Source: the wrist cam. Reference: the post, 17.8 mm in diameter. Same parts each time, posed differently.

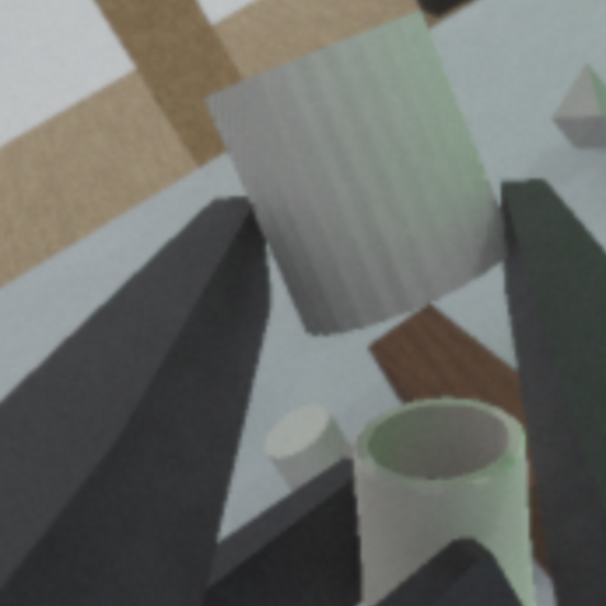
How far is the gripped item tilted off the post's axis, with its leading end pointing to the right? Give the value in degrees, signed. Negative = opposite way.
19

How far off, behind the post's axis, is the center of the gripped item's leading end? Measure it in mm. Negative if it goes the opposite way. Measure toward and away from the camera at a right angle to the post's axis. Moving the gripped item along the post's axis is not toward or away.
5

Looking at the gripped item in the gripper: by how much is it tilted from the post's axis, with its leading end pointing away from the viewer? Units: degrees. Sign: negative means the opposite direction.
-10

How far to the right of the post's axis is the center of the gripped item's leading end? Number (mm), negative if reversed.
-2

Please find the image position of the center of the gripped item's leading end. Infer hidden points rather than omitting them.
(409, 284)

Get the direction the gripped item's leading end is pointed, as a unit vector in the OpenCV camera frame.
[0.37, 0.92, 0.11]

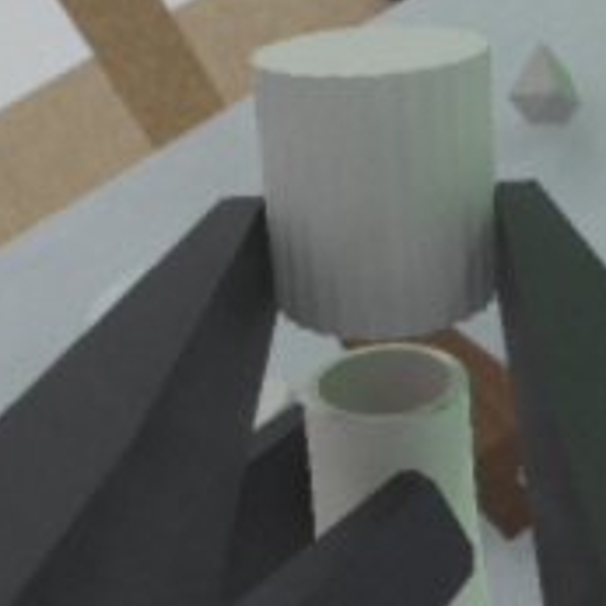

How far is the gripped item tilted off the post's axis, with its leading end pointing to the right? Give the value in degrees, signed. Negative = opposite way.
0

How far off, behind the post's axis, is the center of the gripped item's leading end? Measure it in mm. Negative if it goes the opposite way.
-2

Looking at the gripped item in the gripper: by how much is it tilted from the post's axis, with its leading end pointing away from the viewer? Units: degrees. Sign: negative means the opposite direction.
0

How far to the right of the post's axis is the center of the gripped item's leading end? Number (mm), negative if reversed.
1

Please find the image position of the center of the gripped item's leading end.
(388, 289)

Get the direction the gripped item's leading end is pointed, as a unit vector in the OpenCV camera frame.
[0.05, 0.95, 0.30]

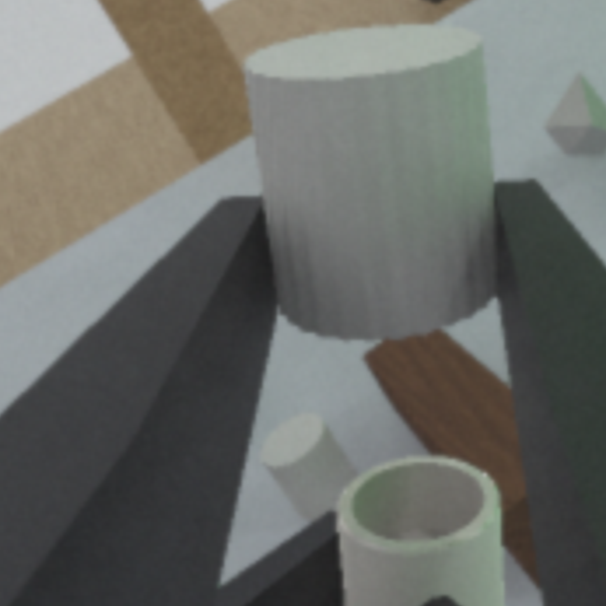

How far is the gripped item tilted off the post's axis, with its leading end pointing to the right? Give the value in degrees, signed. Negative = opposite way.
2

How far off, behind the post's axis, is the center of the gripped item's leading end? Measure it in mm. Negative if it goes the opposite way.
1

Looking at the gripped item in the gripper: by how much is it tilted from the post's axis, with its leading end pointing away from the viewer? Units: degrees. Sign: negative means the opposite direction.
0

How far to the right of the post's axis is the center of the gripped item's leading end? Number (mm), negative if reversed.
-1

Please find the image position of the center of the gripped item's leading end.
(390, 289)

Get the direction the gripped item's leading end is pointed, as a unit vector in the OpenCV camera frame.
[0.09, 0.95, 0.30]

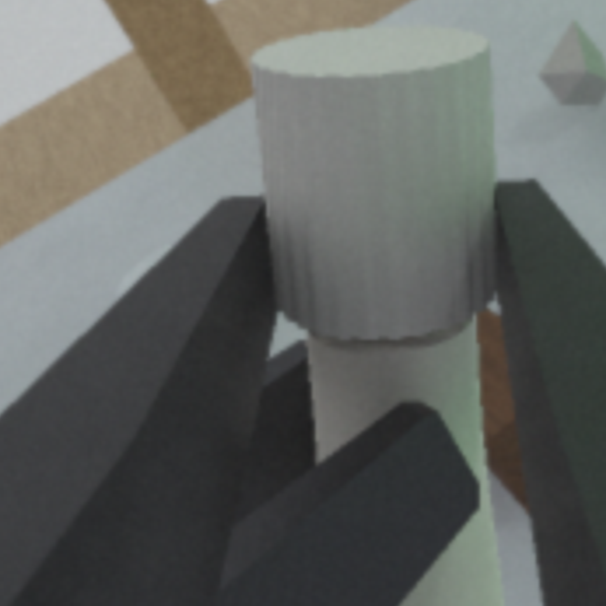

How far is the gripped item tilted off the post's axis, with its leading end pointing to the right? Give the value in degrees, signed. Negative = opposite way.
0

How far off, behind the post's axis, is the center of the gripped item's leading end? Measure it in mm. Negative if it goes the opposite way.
0

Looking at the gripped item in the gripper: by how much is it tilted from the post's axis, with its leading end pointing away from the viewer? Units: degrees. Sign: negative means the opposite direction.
0

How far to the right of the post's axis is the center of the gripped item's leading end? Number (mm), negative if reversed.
0

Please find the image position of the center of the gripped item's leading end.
(388, 289)

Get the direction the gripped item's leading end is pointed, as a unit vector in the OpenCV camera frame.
[0.05, 0.95, 0.30]

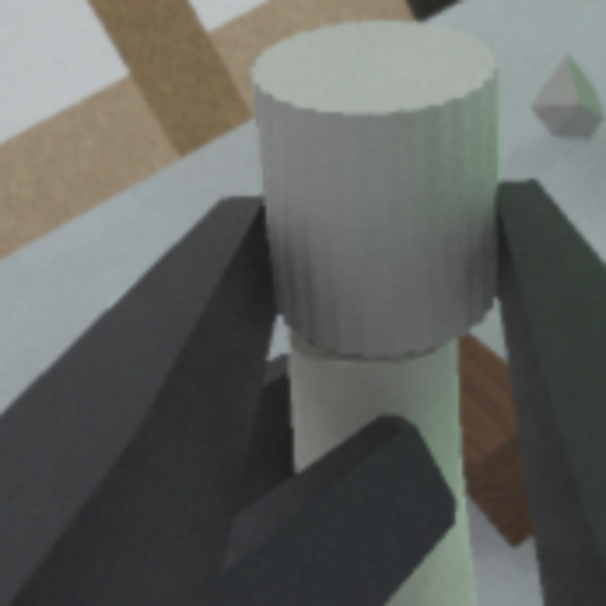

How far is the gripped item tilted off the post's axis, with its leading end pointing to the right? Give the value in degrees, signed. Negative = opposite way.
0

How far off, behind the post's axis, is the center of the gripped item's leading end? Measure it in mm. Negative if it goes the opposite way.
0

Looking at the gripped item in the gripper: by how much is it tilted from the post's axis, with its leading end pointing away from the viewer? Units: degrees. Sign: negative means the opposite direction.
11

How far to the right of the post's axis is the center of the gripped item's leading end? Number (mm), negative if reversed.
2

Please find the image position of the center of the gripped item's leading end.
(387, 289)

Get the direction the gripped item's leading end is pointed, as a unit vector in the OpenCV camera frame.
[0.01, 0.89, 0.45]

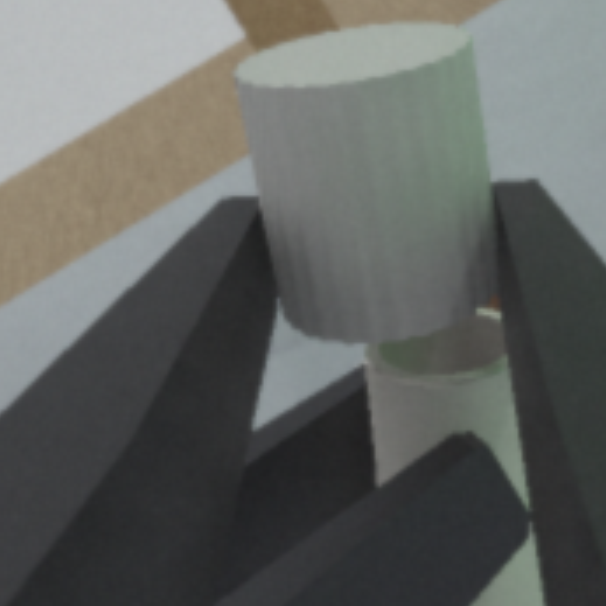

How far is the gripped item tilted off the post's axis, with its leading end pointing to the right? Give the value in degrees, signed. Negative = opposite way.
3

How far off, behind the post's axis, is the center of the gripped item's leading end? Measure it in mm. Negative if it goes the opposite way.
-1

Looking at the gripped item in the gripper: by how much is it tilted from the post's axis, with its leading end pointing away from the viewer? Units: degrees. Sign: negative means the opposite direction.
1

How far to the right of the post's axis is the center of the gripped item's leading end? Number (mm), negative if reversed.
-5

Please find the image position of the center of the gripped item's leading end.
(393, 289)

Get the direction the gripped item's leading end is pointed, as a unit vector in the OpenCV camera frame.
[0.13, 0.94, 0.32]

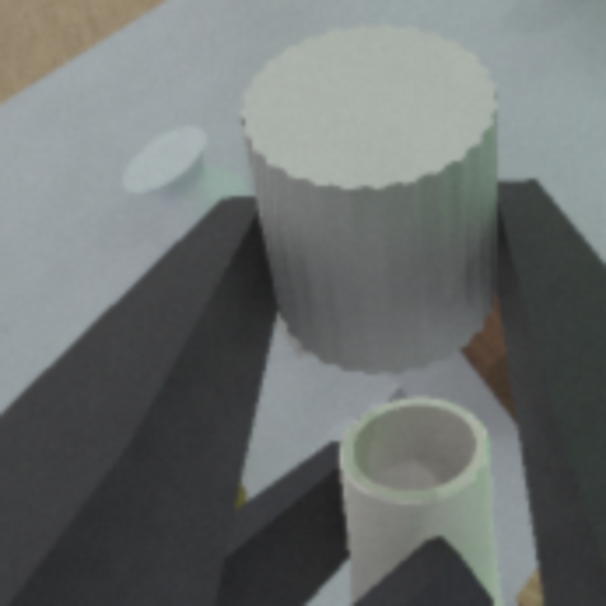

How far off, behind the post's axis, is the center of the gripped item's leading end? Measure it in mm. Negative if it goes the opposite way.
-2

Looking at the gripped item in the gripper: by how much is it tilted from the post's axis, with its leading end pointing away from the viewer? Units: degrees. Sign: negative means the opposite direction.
15

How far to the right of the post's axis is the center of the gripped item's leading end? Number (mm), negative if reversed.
-2

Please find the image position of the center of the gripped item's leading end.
(387, 285)

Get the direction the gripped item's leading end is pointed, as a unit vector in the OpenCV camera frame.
[0.02, 0.74, 0.68]

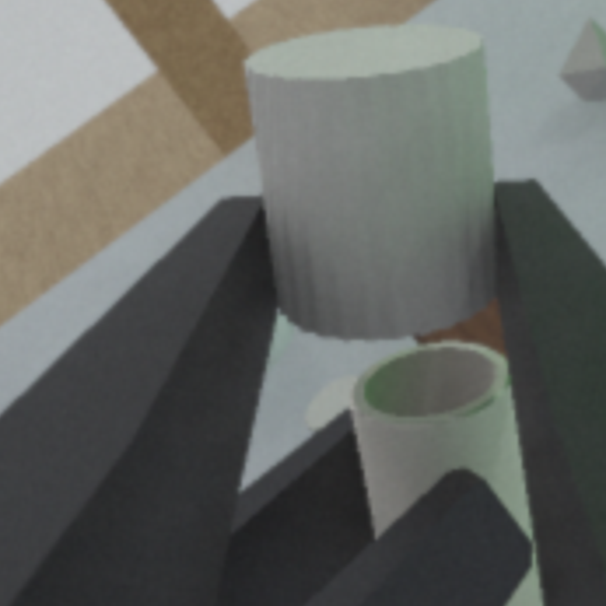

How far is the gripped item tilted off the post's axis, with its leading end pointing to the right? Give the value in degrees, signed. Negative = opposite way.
-4

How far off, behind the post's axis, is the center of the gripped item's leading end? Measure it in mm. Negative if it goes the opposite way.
-1

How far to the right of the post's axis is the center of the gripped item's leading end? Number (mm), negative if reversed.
-2

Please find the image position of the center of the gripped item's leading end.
(390, 289)

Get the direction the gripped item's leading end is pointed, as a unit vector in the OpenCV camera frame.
[0.08, 0.95, 0.30]
